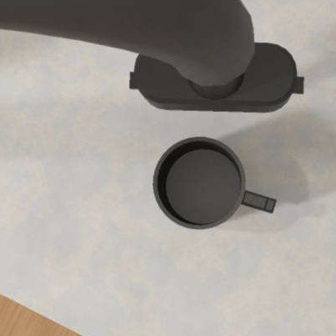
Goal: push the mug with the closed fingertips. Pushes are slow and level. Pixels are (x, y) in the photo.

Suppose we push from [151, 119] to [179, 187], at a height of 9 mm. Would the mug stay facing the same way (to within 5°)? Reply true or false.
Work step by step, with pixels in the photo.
In the photo, it goes mostly down.
The center of mass is at [208, 187].
The push's line passes left of the center of mass.
Pushing down, left of the center of mass, turns it counterclockwise.
Answer: false
